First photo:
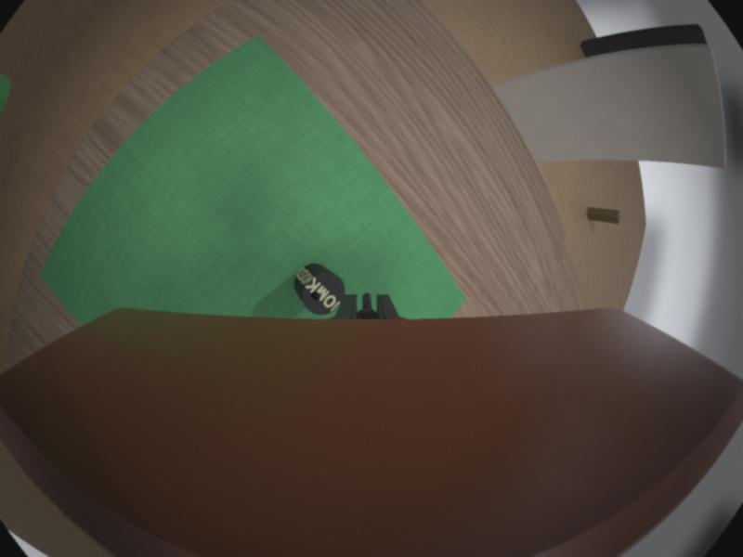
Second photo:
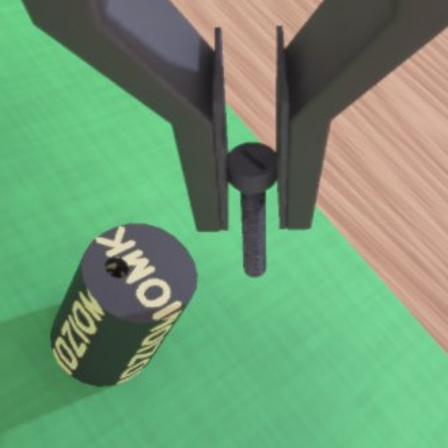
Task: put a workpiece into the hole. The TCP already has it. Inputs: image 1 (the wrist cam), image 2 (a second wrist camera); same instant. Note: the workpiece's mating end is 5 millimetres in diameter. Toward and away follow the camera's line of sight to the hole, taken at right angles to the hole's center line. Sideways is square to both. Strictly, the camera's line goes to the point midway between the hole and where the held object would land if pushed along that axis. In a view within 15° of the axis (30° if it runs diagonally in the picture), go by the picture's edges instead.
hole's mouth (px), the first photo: [315, 296]
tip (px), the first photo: [366, 296]
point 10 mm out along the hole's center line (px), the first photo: [319, 301]
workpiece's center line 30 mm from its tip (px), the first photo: [366, 316]
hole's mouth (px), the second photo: [117, 267]
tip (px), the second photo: [254, 268]
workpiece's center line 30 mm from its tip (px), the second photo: [252, 174]
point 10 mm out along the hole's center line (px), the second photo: [130, 240]
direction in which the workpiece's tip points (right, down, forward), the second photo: [0.02, 0.68, 0.73]
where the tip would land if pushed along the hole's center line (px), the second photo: [235, 295]
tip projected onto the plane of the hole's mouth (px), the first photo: [359, 291]
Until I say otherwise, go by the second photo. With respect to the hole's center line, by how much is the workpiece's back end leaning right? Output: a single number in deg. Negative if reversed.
-22
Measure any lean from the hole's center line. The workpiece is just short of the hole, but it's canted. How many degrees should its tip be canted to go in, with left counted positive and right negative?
+22°
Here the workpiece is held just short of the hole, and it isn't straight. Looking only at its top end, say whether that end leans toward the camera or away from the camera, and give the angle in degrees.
Toward the camera, 11°
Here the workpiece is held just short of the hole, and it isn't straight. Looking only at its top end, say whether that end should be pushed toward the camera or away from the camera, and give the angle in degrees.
Away from the camera, 11°
